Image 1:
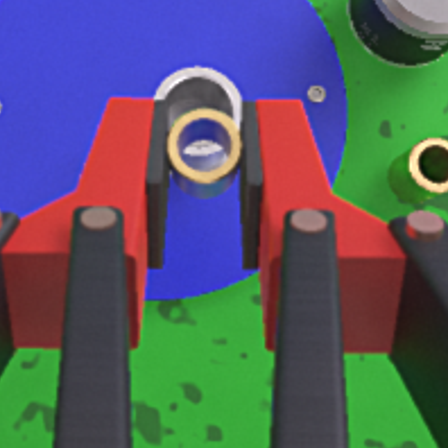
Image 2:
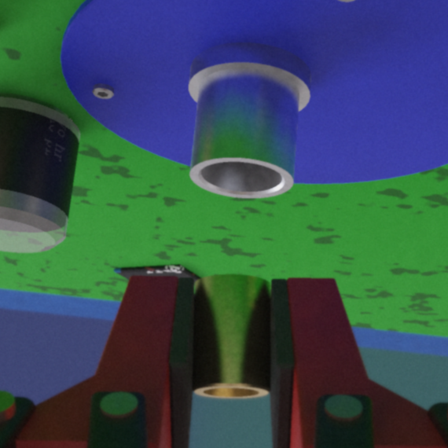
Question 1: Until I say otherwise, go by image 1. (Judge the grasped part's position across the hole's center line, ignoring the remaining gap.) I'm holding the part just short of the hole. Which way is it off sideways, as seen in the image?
Left.
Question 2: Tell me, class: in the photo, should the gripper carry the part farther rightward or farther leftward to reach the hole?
It should carry it farther rightward.
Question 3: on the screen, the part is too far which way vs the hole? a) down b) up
a
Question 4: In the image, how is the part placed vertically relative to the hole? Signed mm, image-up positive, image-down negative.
-17 mm
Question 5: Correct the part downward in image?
No
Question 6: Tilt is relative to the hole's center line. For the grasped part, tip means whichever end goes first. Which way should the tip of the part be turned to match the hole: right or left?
Left
